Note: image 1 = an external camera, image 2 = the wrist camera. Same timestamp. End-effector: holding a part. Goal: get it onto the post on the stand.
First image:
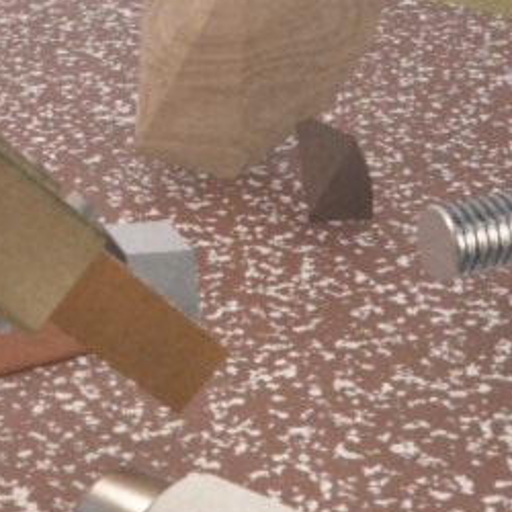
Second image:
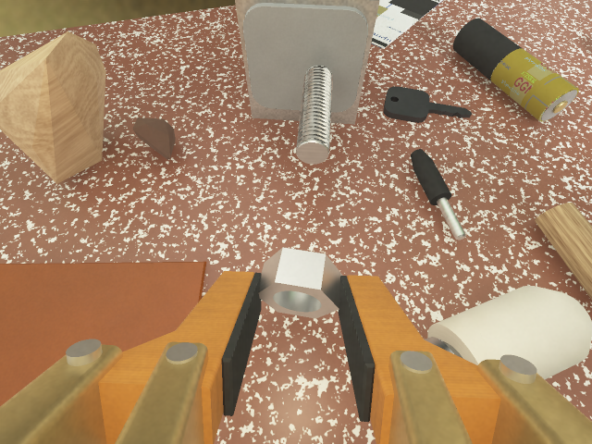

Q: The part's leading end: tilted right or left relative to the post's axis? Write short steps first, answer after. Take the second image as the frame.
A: Leading end at [303, 267]
10 mm back along its center line: [297, 301]
If it were straight, that would be at [300, 303]
The difference has a component of 3.3 px left
At about 3.81 px/mm, that's 3.3 / 3.81 = 0.9 mm
Its tail end leans asin(0.9 / 10) = 5° that way, so its leading end points right
Answer: Right

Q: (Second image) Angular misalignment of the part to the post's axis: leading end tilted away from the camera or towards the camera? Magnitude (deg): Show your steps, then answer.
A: Leading end at [303, 267]
10 mm back along its center line: [297, 301]
If it were straight, that would be at [300, 303]
The difference has a component of 1.1 px towards the camera
At about 1.16 px/mm, that's 1.1 / 1.16 = 0.9 mm
Its tail end leans asin(0.9 / 10) = 5° that way, so its leading end points away from the camera
Answer: Away, 5°

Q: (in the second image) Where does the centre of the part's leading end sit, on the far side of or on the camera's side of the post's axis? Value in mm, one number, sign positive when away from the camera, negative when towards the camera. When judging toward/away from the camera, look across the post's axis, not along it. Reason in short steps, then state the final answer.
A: The second image: leading end at [303, 267], post at [312, 153]
The first image: leading end at [176, 296], post at [434, 243]
Let g be the gap along the axis, d the offset away from the second image's camera, and s the offset to the right in the second image
s ≈ 0.0 mm
In the second image it looks 31.3 mm out along the axis: 0.73 g + 0.69 d = 31.3
In the first image it looks 0.1 mm across the axis (down is positive): 0.88 d + 0.47 s = 0.1
Solving: g = 42.8 mm, d = 0.1 mm
Answer: 0.1
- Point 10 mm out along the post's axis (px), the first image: [376, 255]
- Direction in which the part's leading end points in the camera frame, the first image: [0.96, -0.10, 0.25]
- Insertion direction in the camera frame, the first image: [0.94, -0.22, 0.27]
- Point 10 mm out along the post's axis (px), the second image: [310, 176]
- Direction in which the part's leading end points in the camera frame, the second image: [0.17, -0.79, 0.59]
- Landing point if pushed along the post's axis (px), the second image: [312, 153]
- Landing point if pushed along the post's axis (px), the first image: [434, 244]
